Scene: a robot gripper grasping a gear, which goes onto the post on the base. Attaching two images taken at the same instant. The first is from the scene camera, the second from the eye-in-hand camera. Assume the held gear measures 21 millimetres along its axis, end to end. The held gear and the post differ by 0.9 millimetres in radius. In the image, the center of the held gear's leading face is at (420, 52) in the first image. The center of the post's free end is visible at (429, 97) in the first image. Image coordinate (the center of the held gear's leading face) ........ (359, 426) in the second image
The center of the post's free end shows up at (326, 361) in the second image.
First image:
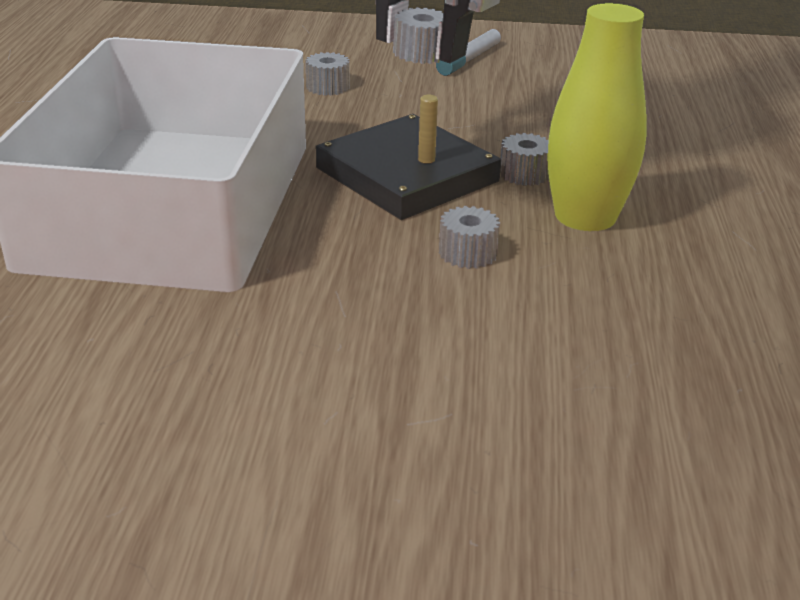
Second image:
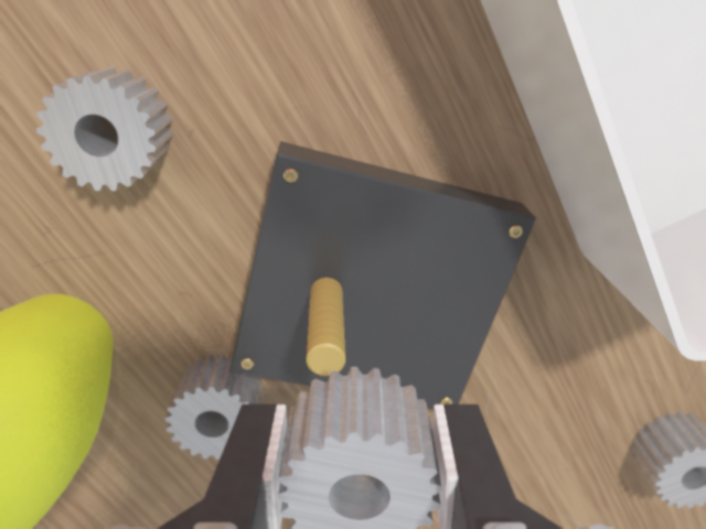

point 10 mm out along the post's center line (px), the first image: (430, 81)
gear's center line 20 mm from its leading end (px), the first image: (423, 19)
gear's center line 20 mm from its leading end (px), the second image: (359, 494)
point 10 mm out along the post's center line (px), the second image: (325, 383)
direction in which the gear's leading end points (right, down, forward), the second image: [0.00, -0.42, 0.91]
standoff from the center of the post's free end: 25.1 mm
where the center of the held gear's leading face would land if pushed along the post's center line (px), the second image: (354, 363)
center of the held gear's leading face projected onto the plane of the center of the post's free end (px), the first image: (419, 93)
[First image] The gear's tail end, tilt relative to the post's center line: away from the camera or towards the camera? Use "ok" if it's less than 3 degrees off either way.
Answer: ok
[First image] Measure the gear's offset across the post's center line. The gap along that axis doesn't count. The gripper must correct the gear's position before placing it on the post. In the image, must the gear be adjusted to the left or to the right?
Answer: To the right
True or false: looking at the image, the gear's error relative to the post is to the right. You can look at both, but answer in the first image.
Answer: False
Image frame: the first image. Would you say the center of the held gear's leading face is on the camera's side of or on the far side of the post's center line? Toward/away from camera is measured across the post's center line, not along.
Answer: far side
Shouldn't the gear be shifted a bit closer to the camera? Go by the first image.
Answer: Yes
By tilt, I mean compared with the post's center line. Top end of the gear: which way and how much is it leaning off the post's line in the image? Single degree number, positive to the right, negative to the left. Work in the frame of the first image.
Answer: 2.5°
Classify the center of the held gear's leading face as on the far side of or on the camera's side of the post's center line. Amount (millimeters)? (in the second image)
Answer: far side, 1.0 mm
